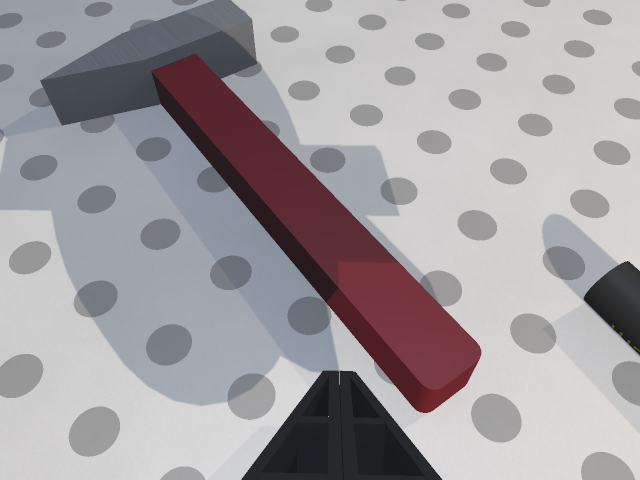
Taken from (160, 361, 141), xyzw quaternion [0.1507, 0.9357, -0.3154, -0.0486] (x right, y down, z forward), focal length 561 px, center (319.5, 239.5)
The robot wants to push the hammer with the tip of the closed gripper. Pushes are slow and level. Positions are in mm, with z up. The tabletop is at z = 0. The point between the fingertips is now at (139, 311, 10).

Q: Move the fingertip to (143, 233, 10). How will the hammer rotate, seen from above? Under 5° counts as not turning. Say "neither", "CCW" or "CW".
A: CCW
